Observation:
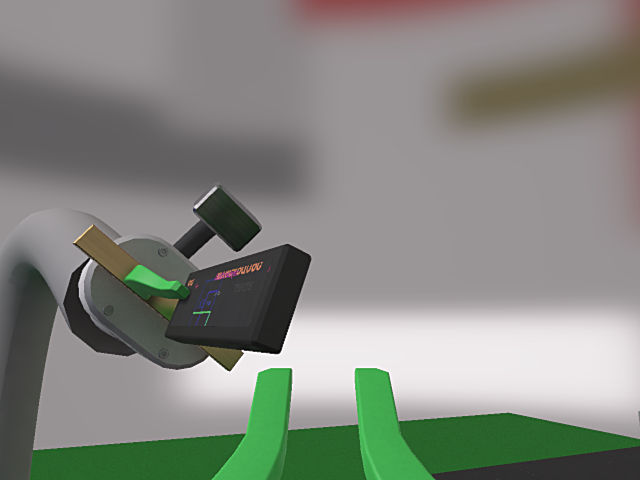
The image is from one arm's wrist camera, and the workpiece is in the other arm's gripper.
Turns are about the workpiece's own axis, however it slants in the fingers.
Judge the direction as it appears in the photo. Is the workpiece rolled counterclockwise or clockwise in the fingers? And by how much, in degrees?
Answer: 18° counterclockwise
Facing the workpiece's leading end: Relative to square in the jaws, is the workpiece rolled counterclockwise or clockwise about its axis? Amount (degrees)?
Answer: 18° counterclockwise
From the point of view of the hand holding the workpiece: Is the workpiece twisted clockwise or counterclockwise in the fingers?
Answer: Clockwise
